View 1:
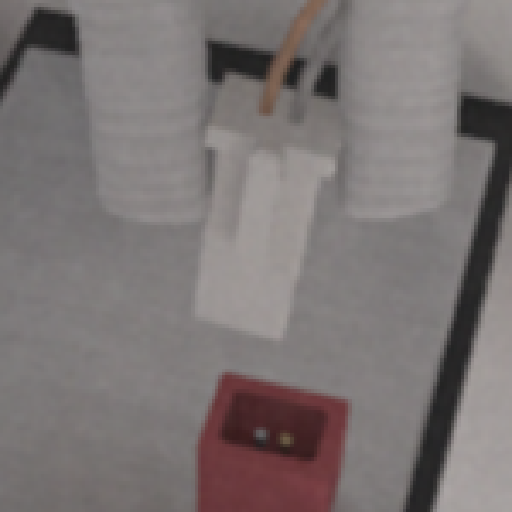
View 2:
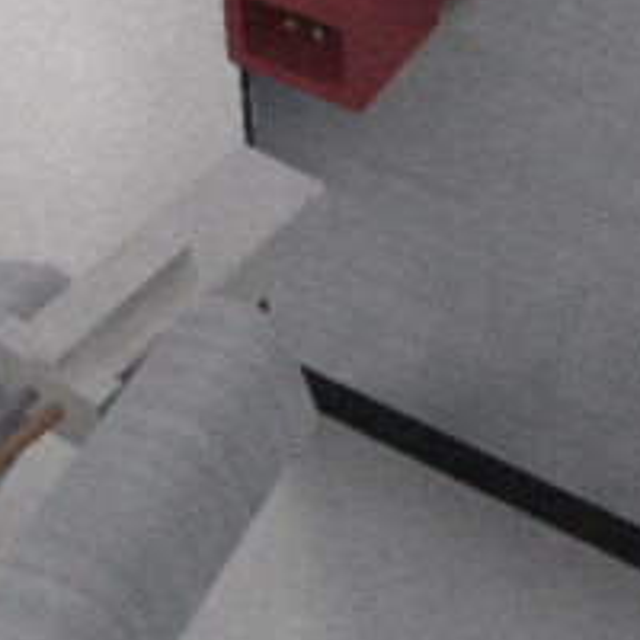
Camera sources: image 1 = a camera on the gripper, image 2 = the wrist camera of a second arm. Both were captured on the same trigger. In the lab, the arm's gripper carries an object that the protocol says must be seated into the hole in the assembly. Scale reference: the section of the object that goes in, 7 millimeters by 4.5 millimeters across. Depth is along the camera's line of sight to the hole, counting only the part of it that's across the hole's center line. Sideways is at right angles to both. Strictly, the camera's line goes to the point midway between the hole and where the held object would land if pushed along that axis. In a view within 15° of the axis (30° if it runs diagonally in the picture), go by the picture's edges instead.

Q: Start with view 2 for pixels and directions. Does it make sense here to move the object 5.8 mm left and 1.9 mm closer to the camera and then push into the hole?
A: No. Swing the object's tail end 5.9° right, pivoting on its tip. Then make that move, and push it straight in.
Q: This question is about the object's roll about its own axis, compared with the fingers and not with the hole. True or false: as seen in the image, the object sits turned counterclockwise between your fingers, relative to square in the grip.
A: False
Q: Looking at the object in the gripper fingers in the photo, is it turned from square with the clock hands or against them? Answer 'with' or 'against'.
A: with
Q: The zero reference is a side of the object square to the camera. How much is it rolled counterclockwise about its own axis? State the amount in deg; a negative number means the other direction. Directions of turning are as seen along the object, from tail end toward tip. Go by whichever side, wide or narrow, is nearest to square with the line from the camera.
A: 35.4
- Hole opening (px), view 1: (274, 425)
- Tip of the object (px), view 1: (242, 307)
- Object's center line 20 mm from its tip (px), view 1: (277, 132)
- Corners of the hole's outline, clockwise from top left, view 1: (234, 388), (330, 410), (314, 463), (216, 440)
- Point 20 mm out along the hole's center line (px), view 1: (286, 253)
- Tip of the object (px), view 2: (285, 187)
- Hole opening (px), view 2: (291, 42)
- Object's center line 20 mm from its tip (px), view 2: (67, 382)
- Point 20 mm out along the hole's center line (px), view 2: (108, 238)
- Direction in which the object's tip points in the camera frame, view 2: [0.67, -0.45, 0.58]
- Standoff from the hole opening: 7.4 mm
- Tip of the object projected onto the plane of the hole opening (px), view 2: (347, 116)
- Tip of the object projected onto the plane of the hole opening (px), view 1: (240, 367)
